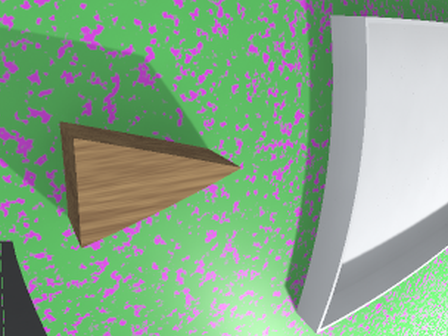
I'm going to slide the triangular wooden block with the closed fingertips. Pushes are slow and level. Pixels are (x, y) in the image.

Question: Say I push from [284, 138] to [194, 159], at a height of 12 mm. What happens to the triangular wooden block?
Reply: It slides along with almost no turn.
